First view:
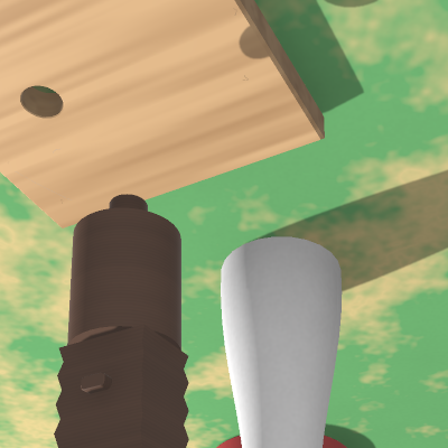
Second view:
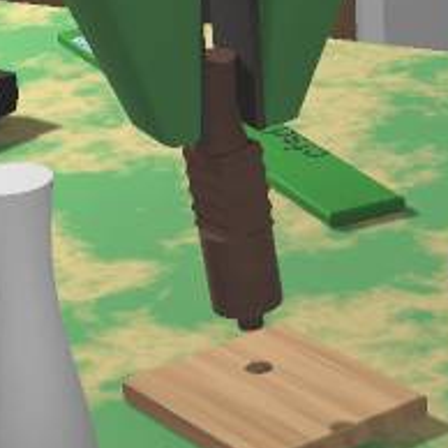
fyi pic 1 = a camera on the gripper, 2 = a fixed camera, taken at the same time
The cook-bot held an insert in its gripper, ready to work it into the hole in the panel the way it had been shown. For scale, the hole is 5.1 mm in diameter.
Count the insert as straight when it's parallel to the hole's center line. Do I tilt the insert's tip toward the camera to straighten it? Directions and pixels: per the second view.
Yes.

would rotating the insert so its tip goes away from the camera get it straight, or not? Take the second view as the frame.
no

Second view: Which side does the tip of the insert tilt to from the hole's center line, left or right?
right

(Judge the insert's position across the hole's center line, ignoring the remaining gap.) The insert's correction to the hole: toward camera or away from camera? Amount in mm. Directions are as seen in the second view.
Away from camera, 11.5 mm.

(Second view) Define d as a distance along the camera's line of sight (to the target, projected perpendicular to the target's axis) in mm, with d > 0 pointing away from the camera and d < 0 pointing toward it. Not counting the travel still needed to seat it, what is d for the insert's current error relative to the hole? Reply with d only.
-11.5
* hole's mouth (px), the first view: (42, 102)
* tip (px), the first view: (128, 204)
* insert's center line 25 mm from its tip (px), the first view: (123, 396)
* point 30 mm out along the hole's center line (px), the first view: (9, 304)
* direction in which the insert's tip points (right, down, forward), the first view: [-0.05, -0.92, 0.38]
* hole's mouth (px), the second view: (259, 367)
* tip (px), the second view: (251, 325)
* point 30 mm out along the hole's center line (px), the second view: (250, 214)
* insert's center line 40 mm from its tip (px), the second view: (216, 113)
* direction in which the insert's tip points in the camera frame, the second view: [0.15, 0.89, 0.44]
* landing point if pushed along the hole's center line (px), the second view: (256, 396)
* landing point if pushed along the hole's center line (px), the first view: (136, 119)

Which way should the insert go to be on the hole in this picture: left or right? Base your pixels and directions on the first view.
left

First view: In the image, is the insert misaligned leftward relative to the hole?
No
